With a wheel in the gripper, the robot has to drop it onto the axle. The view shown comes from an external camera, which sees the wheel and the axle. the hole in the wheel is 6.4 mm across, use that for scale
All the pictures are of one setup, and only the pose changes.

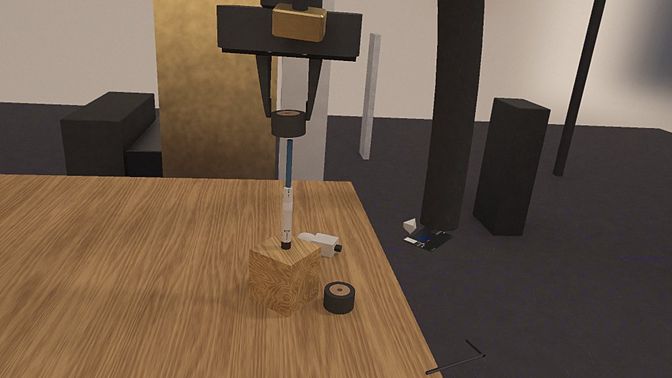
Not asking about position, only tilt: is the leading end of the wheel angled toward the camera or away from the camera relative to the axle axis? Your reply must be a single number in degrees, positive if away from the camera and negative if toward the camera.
0
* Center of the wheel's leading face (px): (288, 133)

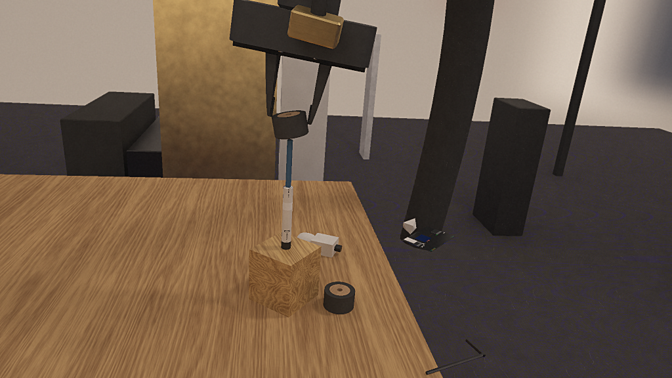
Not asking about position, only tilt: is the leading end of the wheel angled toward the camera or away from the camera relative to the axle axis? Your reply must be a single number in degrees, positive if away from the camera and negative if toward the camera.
-1
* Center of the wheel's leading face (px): (291, 134)

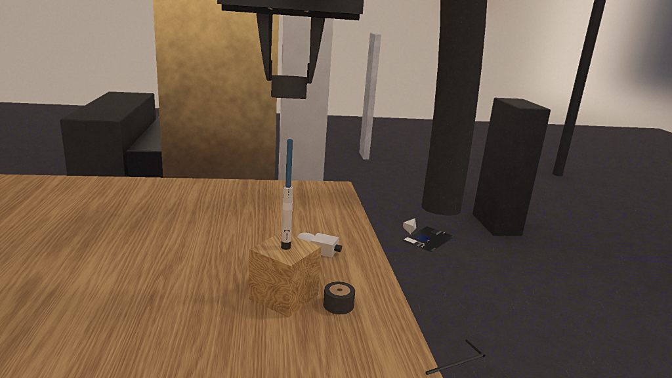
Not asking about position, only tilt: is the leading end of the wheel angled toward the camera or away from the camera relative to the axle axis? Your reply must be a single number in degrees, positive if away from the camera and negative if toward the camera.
-9
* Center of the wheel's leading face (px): (288, 98)

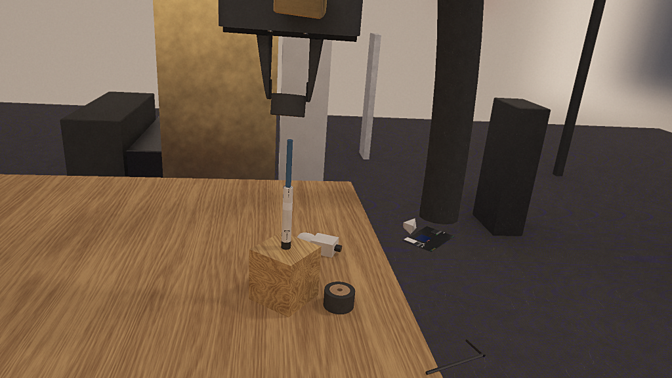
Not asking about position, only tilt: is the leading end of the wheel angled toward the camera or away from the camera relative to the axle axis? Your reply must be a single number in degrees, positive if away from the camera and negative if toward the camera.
-13
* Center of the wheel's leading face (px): (287, 115)

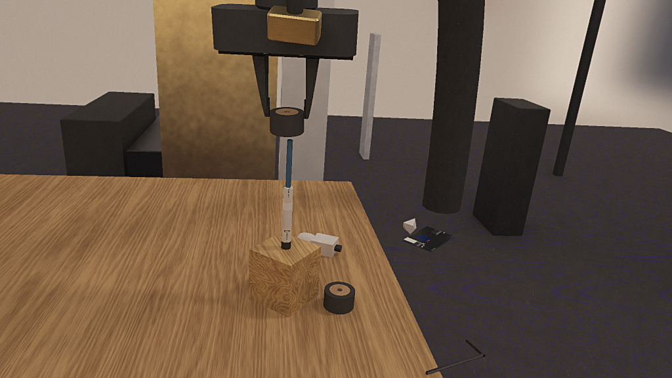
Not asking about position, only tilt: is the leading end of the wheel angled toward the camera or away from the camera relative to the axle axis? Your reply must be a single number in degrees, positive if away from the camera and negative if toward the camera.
4
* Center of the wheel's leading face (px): (287, 131)

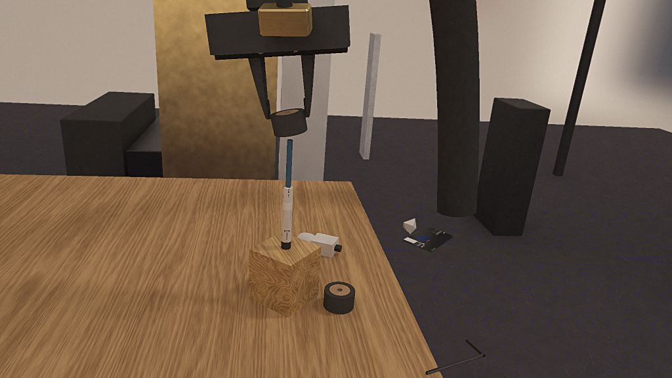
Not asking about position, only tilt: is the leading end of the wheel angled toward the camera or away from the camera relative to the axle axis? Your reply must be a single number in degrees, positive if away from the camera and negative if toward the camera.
-2
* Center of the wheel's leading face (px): (291, 132)

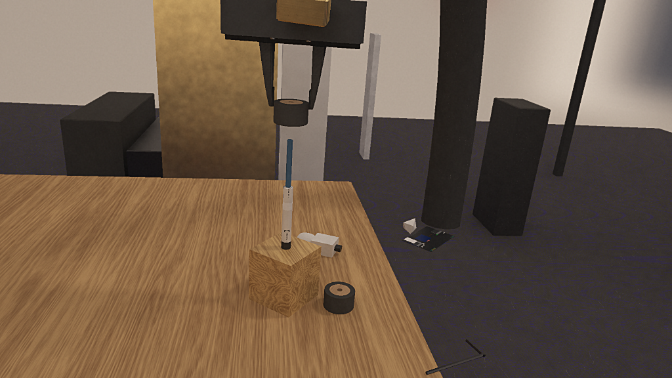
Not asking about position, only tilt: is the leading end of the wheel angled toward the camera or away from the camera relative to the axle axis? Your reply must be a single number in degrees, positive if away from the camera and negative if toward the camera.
0
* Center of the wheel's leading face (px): (290, 122)
